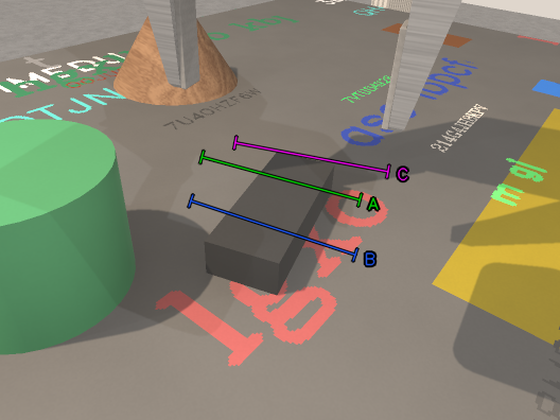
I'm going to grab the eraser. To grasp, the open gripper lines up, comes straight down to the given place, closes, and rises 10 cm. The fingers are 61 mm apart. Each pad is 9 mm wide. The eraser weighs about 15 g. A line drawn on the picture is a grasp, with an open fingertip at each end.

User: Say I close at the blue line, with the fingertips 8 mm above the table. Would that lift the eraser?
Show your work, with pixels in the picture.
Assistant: Open fingertips: (190, 200) and (355, 254)
Way in: clear.
The fingers overlap it by 6 mm from their tips.
Width at the pads: 24 mm
Once gripped, the pads press on it head-on.
Weight: about 15 g
Center of mass: (277, 213), 9 mm horizontally from the middle of where it's gripped
The pads can hold that.
Answer: Yes.
